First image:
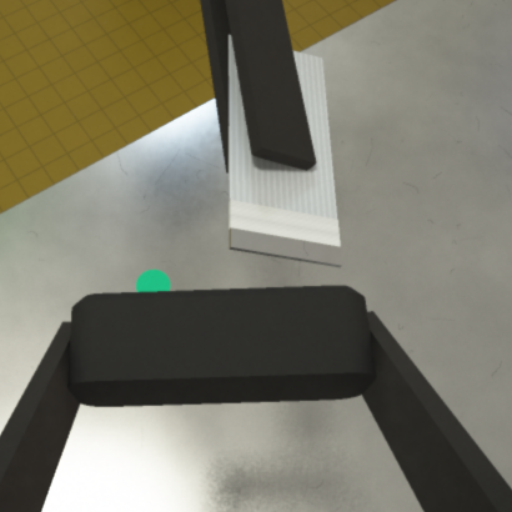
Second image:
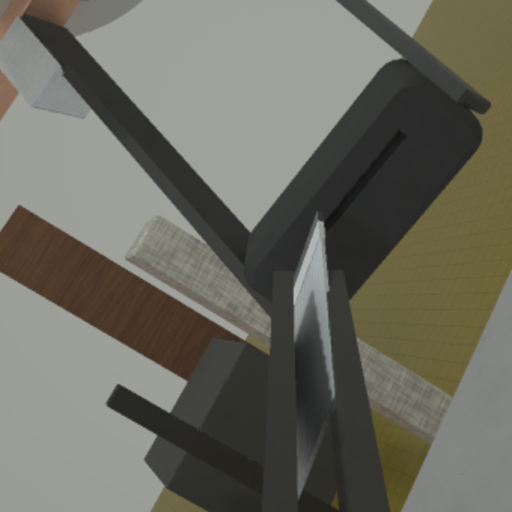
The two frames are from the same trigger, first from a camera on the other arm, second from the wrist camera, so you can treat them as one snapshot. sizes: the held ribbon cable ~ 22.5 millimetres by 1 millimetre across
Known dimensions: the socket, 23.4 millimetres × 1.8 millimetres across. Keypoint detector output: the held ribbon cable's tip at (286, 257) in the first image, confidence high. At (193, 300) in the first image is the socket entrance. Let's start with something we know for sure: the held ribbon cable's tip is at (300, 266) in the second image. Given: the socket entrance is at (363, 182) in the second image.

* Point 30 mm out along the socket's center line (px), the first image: (189, 160)
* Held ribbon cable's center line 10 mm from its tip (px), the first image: (284, 211)
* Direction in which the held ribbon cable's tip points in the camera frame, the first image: [-0.02, 0.87, -0.49]
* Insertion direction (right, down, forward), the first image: [0.03, 0.90, -0.44]
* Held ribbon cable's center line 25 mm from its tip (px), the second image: (303, 344)
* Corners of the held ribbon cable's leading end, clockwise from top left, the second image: (317, 210), (322, 212), (284, 318), (279, 317)
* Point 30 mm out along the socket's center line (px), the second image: (377, 247)
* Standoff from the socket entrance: 7.5 mm
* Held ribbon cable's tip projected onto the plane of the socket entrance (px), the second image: (300, 249)
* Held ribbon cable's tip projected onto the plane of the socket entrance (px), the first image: (290, 295)
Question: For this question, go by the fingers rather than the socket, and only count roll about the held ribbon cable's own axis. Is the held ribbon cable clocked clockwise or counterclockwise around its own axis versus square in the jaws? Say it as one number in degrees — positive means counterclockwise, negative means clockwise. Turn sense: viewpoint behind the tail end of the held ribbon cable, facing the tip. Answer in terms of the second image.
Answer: -18
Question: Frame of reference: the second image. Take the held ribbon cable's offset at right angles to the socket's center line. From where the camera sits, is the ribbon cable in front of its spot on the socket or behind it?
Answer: behind
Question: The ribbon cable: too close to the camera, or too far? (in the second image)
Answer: Too far
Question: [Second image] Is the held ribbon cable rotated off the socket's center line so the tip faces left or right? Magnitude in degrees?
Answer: 1° left
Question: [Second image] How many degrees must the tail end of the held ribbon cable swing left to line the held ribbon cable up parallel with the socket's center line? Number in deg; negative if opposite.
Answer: +1
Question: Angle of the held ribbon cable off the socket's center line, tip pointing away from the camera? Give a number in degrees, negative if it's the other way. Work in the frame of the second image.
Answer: -4
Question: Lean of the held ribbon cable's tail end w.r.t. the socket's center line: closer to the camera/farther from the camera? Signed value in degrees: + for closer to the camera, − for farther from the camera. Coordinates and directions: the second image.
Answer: -4
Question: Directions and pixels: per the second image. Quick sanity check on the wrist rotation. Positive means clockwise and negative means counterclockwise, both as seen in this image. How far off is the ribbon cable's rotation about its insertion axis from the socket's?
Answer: -19°
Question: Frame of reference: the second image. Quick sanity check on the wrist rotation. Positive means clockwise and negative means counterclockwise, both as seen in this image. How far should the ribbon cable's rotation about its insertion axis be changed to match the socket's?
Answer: 19°
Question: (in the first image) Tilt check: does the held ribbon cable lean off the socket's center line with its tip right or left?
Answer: Left
